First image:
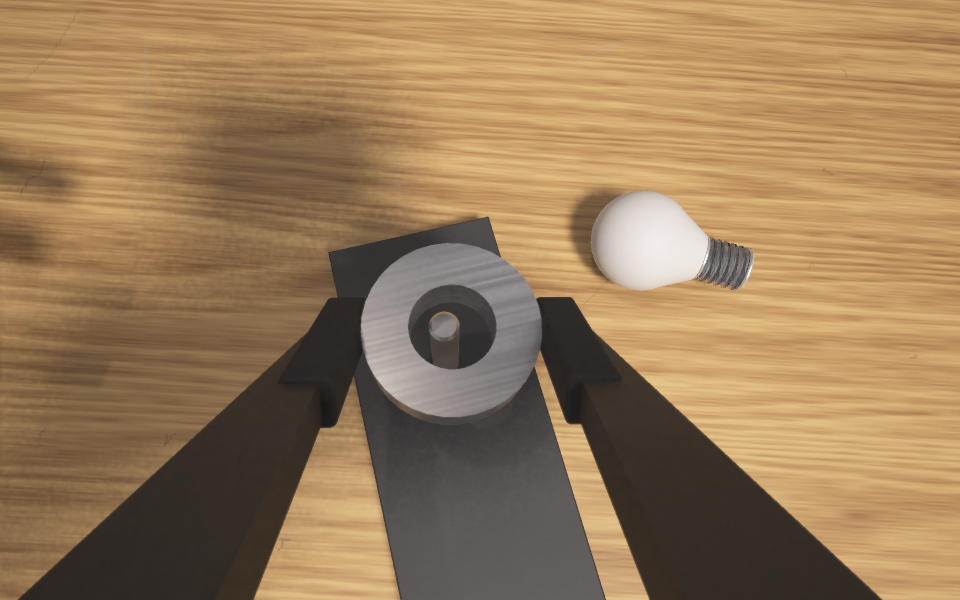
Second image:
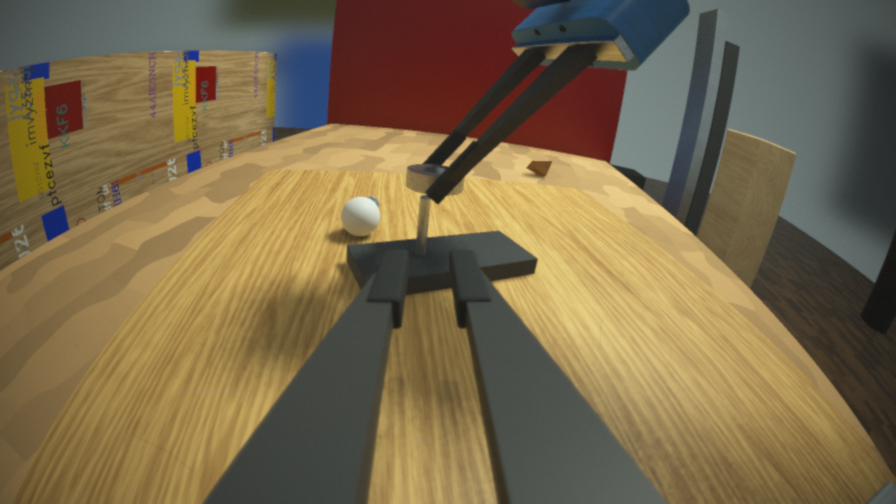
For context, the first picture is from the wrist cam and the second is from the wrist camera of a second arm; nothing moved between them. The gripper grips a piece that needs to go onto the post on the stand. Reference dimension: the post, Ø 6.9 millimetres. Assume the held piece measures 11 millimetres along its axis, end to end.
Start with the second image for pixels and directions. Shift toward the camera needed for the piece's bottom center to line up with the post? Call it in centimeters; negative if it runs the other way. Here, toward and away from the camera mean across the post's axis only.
0.25

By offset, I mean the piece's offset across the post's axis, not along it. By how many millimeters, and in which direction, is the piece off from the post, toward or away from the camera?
2.5 mm away from the camera

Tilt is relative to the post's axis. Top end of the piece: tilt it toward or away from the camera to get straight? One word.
toward

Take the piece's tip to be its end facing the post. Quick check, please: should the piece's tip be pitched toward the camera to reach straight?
No
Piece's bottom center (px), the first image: (451, 340)
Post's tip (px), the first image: (444, 325)
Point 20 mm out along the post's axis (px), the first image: (442, 293)
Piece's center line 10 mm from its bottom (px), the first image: (452, 327)
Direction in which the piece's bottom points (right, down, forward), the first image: [-0.07, 0.33, 0.94]
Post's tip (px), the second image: (425, 196)
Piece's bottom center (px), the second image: (434, 187)
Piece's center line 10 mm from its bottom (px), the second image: (435, 171)
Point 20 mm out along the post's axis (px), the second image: (428, 164)
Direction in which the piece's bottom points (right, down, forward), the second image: [-0.12, 0.91, 0.40]
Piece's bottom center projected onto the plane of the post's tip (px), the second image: (433, 195)
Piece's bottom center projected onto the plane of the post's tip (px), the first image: (451, 347)
